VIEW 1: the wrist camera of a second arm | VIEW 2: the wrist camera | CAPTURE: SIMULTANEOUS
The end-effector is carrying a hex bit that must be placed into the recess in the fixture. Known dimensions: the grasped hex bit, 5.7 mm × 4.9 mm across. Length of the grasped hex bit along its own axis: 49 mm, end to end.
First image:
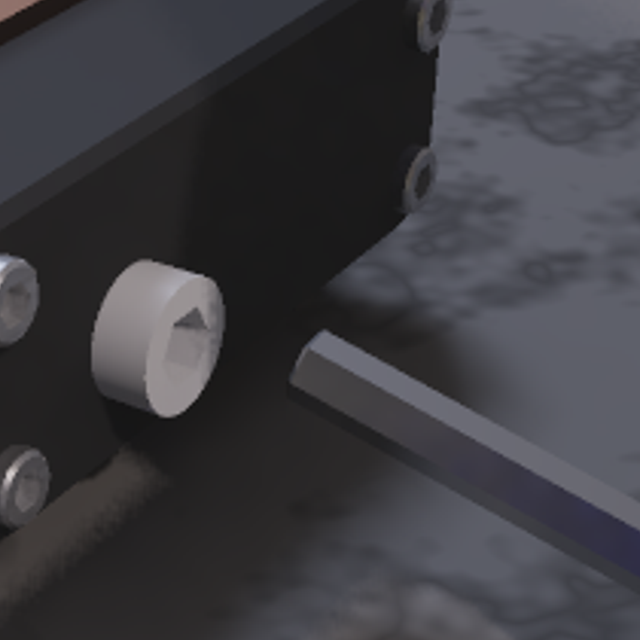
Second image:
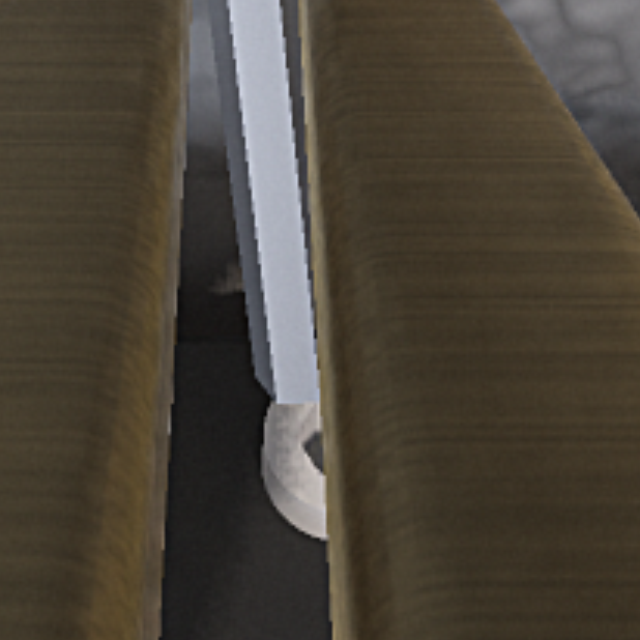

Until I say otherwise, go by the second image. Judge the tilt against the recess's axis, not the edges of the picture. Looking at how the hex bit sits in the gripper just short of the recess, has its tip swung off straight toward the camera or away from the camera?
Its tip has swung 16° toward the camera.

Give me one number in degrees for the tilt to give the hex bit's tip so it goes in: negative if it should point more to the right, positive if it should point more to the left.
+7°

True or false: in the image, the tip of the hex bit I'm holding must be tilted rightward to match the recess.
False

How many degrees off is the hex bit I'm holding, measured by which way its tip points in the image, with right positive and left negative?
7°

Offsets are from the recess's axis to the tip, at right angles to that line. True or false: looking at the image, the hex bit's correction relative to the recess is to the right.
True

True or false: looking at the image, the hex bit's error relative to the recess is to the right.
False

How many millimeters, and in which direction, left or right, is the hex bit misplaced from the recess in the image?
3.1 mm, left
